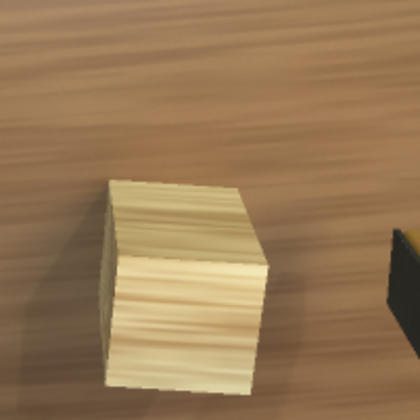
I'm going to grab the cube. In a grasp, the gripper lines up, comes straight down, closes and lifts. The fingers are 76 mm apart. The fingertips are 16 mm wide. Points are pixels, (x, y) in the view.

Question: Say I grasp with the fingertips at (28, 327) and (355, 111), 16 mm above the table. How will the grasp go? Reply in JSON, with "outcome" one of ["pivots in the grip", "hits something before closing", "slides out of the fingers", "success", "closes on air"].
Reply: {"outcome": "slides out of the fingers"}
